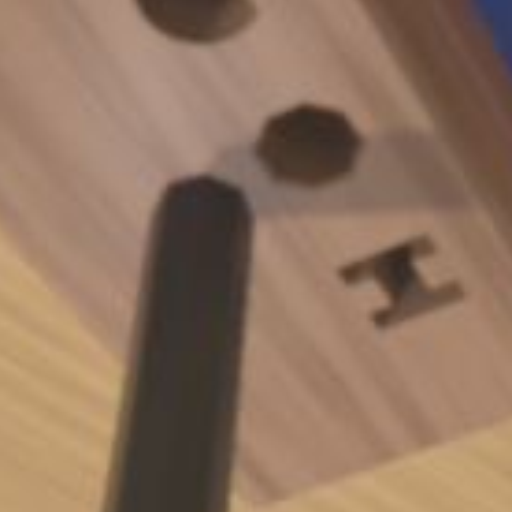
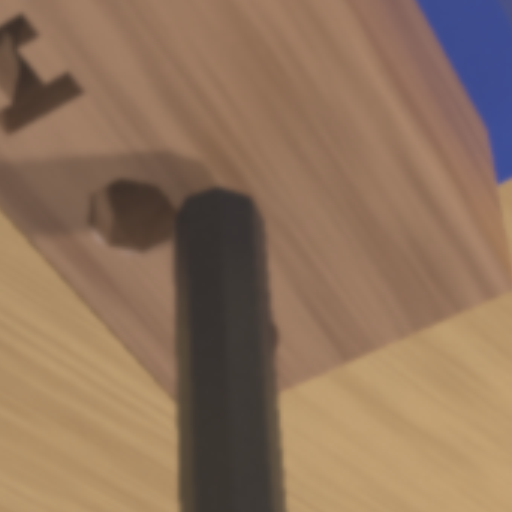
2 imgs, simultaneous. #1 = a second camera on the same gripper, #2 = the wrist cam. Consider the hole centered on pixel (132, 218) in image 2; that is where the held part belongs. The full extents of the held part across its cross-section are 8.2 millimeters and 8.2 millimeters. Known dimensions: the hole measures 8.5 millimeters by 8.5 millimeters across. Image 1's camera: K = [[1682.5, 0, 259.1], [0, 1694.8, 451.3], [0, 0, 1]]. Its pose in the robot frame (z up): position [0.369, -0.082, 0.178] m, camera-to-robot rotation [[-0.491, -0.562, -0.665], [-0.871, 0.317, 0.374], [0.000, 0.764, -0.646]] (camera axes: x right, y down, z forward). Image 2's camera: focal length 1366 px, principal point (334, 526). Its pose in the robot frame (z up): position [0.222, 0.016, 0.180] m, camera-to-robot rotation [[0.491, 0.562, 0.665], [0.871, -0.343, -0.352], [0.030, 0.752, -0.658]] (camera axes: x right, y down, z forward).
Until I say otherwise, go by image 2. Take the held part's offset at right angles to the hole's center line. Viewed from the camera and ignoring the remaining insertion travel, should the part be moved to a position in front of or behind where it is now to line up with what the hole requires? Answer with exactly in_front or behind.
behind
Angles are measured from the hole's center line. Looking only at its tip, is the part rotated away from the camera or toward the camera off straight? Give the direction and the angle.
Toward the camera, 6°
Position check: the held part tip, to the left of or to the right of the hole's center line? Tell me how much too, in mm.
right, 8.5 mm
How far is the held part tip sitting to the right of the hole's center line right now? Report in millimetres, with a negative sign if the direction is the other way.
8.5
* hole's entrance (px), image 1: (309, 148)
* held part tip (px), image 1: (203, 216)
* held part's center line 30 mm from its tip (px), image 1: (172, 460)
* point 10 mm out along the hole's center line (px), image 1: (311, 228)
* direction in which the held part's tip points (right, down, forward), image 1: [0.05, -0.68, 0.73]
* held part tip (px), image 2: (218, 221)
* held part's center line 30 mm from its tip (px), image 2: (230, 468)
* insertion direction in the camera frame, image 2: [-0.03, -0.75, 0.66]
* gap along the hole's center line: 5.0 mm
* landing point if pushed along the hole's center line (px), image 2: (220, 190)
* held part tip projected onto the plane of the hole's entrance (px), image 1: (204, 177)
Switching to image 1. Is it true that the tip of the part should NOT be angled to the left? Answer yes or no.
no
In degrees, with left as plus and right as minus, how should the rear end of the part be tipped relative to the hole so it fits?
-3°
